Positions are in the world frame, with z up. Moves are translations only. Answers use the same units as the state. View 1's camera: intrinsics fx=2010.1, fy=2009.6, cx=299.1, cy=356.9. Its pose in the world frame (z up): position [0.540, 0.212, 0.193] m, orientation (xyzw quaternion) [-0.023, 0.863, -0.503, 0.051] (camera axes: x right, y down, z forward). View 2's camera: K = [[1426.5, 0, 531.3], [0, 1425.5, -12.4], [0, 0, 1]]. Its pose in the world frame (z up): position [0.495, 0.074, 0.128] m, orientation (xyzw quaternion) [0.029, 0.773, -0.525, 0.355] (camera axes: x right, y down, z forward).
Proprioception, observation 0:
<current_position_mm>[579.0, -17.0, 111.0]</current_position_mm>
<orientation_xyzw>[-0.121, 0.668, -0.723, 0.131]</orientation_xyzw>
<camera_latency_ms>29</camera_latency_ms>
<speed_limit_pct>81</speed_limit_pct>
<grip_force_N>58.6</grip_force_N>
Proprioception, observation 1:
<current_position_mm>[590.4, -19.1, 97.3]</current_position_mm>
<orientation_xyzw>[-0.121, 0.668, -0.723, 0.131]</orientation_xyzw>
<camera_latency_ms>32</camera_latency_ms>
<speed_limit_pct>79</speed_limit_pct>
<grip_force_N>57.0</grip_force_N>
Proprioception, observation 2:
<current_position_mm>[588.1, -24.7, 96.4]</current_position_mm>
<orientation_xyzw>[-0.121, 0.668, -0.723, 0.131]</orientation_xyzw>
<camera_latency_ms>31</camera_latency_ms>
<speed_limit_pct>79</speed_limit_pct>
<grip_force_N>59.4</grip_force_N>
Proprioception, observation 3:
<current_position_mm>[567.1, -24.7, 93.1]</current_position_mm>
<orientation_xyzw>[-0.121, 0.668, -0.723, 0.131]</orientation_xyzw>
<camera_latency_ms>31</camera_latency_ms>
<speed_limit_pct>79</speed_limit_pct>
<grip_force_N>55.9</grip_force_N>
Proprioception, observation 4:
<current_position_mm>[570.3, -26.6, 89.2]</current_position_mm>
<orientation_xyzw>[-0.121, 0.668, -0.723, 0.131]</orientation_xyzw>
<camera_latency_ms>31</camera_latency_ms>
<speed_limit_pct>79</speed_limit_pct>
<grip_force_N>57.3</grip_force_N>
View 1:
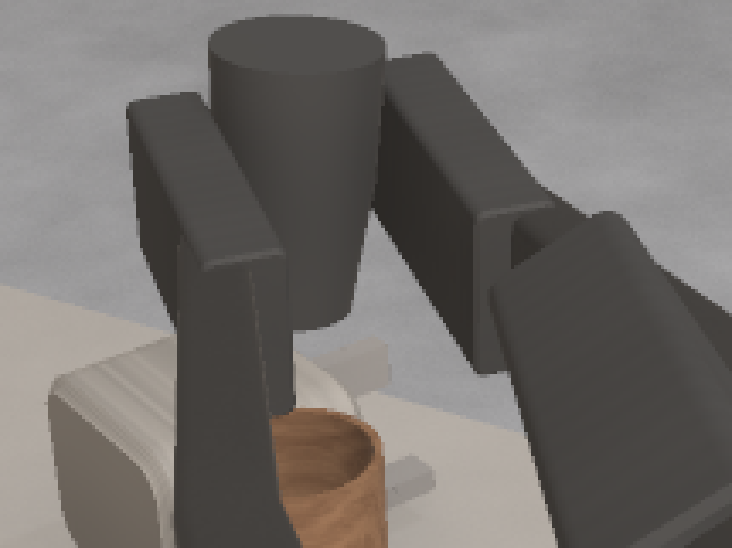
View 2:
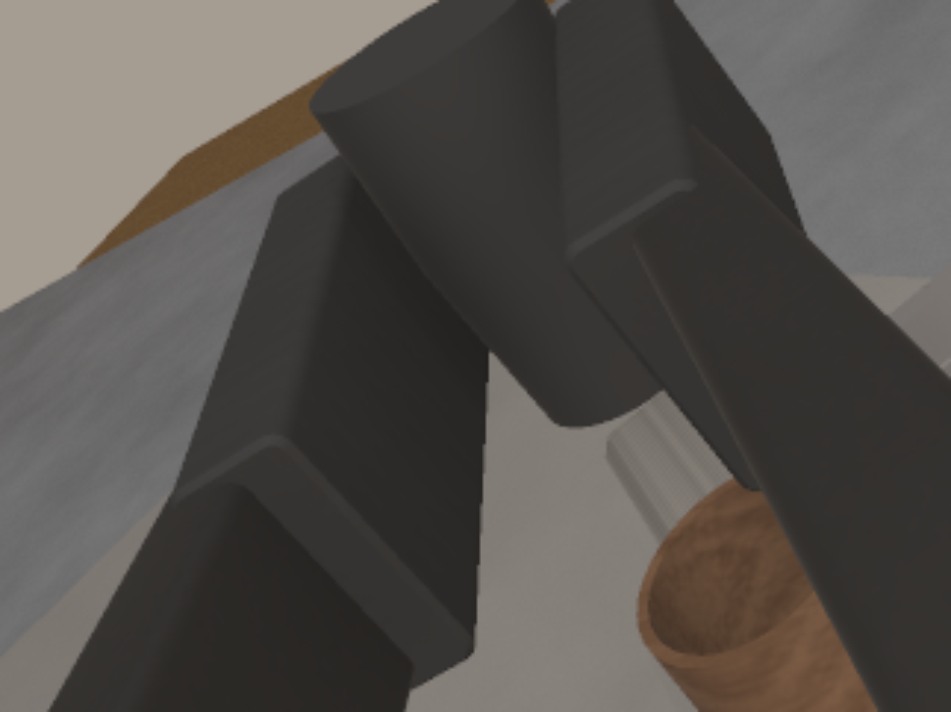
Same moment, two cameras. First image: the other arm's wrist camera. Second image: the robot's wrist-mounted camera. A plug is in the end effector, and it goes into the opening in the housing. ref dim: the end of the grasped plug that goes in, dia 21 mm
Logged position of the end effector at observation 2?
[588.1, -24.7, 96.4]
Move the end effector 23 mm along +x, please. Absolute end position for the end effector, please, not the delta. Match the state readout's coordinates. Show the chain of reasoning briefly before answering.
Now at [570.3, -26.6, 89.2]
Move by [23.0, 0.0, 0.0]
x: 570.3 + 23.0 = 593.3
y: -26.6 + 0.0 = -26.6
z: 89.2 + 0.0 = 89.2
Answer: [593.3, -26.6, 89.2]
